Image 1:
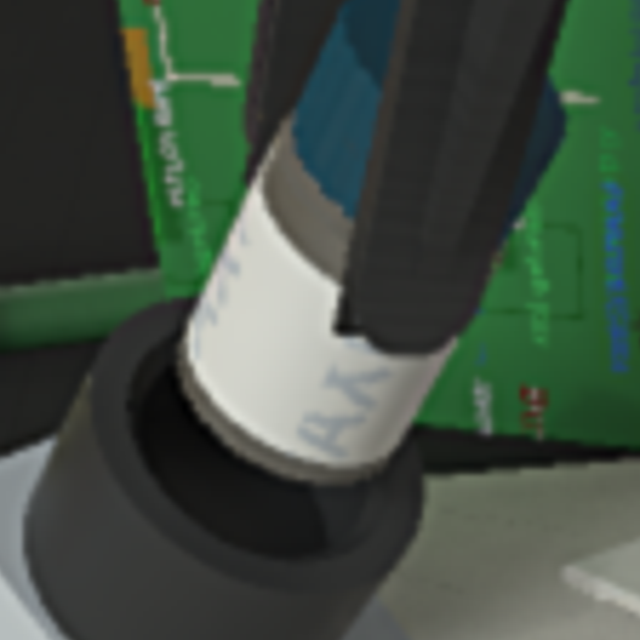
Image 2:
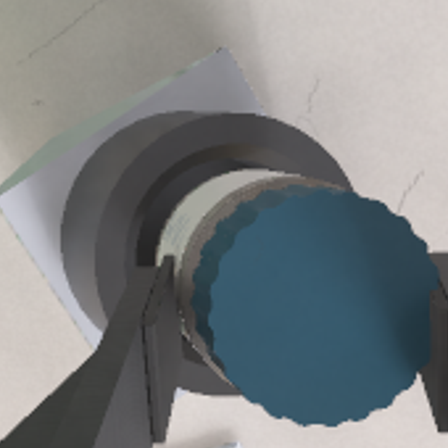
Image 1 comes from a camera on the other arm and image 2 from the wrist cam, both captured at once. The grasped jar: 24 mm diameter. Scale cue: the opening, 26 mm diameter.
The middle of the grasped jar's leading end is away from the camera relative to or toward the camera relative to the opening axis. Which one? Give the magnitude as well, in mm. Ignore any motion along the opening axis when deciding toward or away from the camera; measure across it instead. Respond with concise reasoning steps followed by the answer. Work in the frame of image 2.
Image 2: leading end at [246, 262], opening at [234, 257]
Image 1: leading end at [282, 409], opening at [263, 441]
Let g be the gap along the axis, d the offset away from image 2's camera, and s the offset downward in image 2
s ≈ 0.0 mm
In image 2 it looks 1.7 mm out along the axis: 0.33 g + 0.94 d = 1.7
In image 1 it looks 3.8 mm out along the axis: 0.69 g - 0.71 d - 0.12 s = 3.8
Solving: g = 5.4 mm, d = -0.1 mm
So: Toward, 0.1 mm
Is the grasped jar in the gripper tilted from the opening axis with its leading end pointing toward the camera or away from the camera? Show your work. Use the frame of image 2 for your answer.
Leading end at [246, 262]
30 mm back along its center line: [297, 293]
If it were straight, that would be at [337, 298]
The difference has a component of 38.0 px toward the camera
At about 8.74 px/mm, that's 38.0 / 8.74 = 4.3 mm
Its tail end leans asin(4.3 / 30) = 8° that way, so its leading end points away from the camera
So: Away
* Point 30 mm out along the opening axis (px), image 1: [378, 253]
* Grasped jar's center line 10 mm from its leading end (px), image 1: [318, 338]
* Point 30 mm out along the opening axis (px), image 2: [319, 291]
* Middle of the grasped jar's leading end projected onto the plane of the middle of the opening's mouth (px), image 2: [233, 257]
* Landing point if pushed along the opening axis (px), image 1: [263, 440]
